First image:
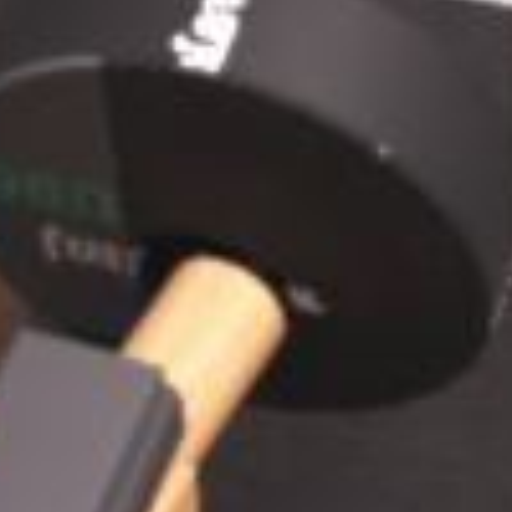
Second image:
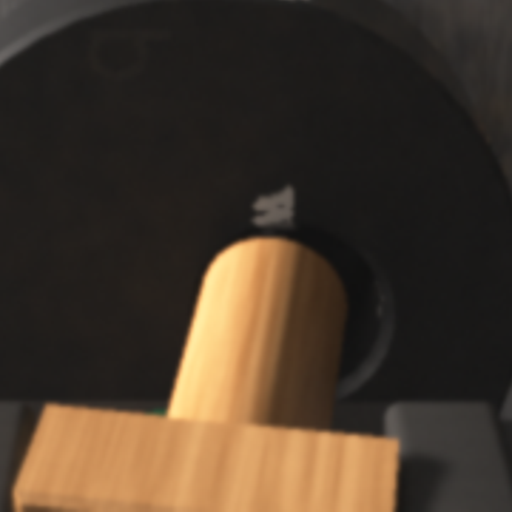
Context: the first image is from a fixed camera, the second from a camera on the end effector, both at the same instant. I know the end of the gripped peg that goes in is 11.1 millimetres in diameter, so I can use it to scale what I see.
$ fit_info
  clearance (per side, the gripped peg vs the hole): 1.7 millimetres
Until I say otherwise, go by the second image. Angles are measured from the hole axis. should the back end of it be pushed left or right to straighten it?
right

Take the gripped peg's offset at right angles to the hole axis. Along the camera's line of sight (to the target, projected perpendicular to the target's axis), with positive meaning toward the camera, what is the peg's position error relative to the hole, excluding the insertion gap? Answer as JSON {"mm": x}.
{"mm": 2.7}

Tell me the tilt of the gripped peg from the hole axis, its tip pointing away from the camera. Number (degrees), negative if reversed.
-8

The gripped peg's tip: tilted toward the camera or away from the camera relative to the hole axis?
toward
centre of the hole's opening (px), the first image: (209, 288)
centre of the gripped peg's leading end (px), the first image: (227, 306)
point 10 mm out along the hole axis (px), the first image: (175, 377)
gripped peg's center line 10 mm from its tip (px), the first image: (176, 381)
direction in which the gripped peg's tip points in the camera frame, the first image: [0.40, -0.66, 0.63]
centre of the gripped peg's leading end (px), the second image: (274, 300)
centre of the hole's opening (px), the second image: (291, 316)
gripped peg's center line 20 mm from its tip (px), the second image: (237, 485)
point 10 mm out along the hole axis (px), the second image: (297, 383)
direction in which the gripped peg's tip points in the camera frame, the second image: [0.16, -0.33, 0.93]
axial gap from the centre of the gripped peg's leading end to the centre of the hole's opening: 2.4 mm
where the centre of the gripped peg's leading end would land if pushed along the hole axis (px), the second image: (273, 285)
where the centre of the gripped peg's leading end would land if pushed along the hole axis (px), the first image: (235, 284)
